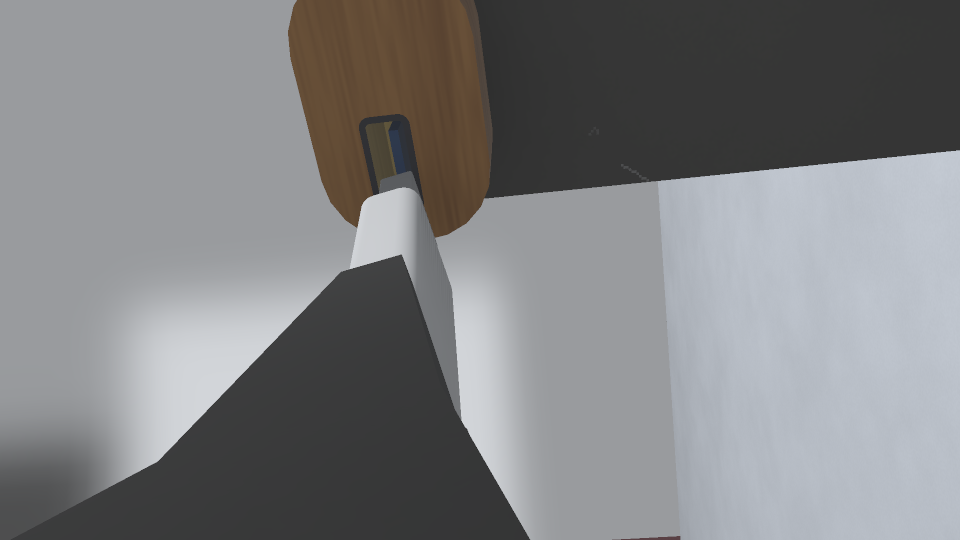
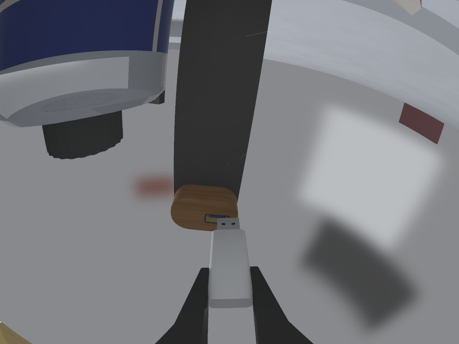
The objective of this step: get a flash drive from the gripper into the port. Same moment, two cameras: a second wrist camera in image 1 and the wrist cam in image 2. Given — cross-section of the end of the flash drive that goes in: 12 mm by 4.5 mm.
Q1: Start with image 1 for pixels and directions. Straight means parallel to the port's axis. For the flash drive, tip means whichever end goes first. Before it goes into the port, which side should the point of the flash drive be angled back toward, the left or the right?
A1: It should be angled back toward the right.
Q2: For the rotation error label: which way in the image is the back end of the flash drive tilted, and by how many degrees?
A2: Right, 5°
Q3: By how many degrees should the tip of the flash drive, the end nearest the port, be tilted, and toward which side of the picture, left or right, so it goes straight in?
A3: 5° to the right
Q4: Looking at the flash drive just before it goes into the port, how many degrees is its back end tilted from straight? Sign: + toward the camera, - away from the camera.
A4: +5°
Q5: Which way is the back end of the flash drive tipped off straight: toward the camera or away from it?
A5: The back end is tipped toward the camera.
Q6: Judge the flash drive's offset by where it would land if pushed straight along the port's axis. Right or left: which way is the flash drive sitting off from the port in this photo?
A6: right
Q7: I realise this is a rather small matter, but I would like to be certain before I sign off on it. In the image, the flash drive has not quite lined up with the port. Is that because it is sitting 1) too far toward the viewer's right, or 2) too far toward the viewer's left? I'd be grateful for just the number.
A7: 1
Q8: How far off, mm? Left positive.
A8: -4.4 mm
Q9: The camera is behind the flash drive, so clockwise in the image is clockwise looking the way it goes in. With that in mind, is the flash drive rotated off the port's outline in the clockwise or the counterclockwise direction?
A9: It's rotated off in the counterclockwise direction.
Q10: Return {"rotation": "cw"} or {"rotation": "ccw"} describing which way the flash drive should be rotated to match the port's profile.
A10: {"rotation": "cw"}
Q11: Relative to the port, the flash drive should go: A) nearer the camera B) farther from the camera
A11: A
